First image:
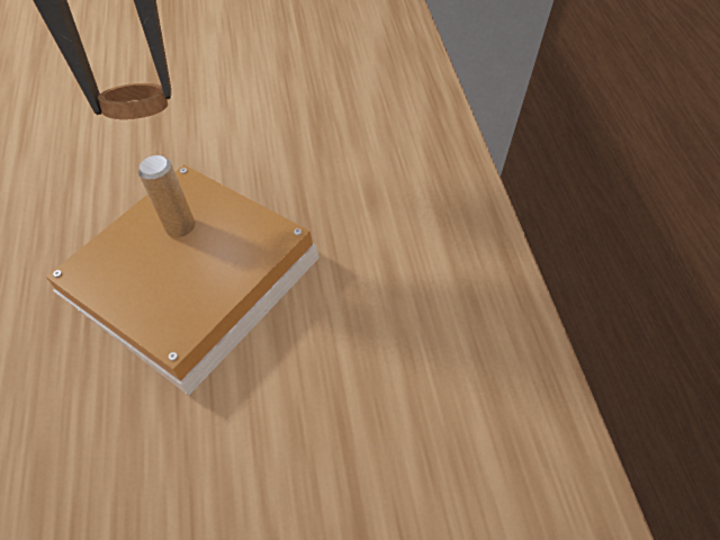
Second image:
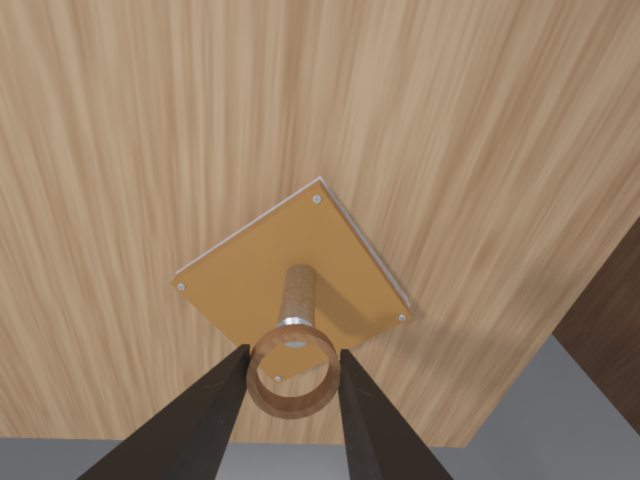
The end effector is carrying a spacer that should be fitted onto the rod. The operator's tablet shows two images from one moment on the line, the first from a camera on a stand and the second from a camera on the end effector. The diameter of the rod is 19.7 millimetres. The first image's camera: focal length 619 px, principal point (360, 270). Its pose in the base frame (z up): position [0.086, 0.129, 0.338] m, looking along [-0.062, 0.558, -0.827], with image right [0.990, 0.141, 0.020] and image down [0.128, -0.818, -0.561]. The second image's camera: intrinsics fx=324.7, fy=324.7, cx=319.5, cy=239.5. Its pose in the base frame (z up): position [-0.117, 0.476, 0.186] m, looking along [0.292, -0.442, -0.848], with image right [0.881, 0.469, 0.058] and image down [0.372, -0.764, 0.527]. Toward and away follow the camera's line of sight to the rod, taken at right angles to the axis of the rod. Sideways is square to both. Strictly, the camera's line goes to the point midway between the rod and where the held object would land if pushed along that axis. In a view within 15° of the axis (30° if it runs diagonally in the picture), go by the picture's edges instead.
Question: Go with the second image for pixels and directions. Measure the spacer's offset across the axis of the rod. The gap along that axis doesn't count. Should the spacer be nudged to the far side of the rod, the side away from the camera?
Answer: Yes
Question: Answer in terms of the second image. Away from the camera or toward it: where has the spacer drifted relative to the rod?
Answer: Toward it
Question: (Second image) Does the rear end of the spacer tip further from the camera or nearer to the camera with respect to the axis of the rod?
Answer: Nearer
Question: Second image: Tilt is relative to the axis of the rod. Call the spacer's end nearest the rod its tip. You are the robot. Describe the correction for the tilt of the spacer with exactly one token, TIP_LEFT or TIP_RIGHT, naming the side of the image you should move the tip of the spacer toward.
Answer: TIP_RIGHT
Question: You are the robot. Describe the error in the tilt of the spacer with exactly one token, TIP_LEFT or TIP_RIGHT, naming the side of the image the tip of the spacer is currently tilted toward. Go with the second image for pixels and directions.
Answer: TIP_LEFT
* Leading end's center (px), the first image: (135, 108)
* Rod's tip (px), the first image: (153, 164)
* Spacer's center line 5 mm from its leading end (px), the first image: (133, 99)
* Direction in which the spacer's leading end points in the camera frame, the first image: [0.03, 0.83, 0.56]
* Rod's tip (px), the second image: (294, 335)
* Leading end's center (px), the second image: (293, 364)
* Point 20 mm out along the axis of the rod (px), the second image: (291, 367)
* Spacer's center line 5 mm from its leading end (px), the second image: (294, 371)
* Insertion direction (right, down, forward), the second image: [0.00, -0.45, 0.89]
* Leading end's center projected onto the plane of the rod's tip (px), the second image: (298, 315)
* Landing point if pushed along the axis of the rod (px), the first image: (153, 149)
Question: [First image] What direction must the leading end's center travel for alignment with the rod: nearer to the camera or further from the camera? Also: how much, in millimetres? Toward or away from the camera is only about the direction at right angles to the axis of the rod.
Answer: Nearer, 12.8 mm
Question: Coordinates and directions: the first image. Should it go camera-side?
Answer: Yes.
